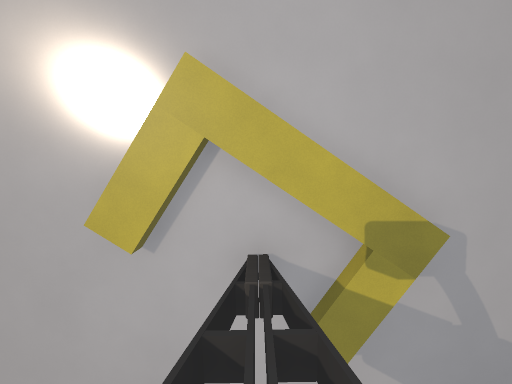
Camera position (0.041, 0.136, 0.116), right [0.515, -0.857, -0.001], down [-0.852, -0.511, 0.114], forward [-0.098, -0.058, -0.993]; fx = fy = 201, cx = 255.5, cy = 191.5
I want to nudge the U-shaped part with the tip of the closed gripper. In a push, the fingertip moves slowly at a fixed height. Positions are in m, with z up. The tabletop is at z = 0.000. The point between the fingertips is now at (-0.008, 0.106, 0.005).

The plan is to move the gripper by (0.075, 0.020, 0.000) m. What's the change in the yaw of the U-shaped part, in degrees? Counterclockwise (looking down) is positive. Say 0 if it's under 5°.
0
